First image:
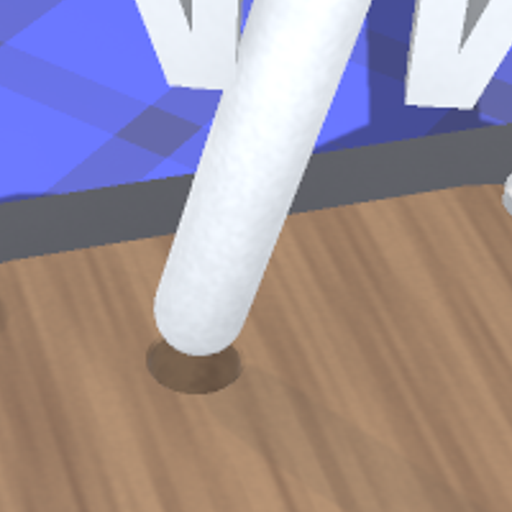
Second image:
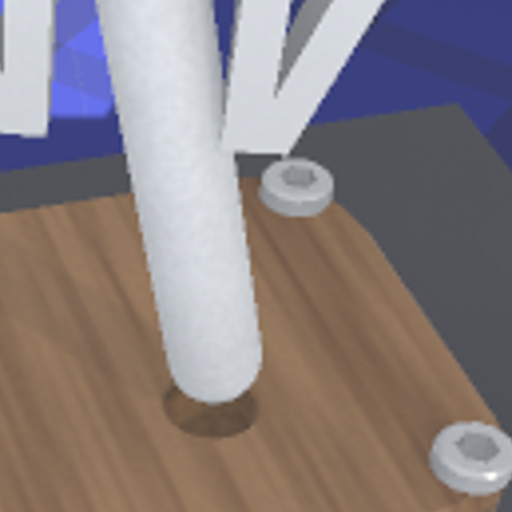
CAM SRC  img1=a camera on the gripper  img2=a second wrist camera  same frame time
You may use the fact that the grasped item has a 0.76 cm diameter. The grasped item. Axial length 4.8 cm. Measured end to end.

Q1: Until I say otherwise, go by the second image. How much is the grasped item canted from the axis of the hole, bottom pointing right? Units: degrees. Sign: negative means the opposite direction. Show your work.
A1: Bottom at [220, 390]
30 mm back along its center line: [163, 59]
If it were straight, that would be at [276, 52]
The difference has a component of 109.9 px left
At about 14.66 px/mm, that's 109.9 / 14.66 = 7.5 mm
Its top leans asin(7.5 / 30) = 14° that way, so its bottom points right
=> 14
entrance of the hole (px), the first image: [195, 359]
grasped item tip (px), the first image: [188, 341]
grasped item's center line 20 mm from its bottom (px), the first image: [259, 144]
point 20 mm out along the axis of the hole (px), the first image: [200, 155]
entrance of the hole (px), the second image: [210, 404]
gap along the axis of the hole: 1.7 mm
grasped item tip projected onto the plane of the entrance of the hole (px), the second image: [218, 406]
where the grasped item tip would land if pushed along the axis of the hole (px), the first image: [187, 357]
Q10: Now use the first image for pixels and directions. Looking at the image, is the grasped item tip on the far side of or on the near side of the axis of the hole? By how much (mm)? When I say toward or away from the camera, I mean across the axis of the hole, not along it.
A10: far side, 0.3 mm
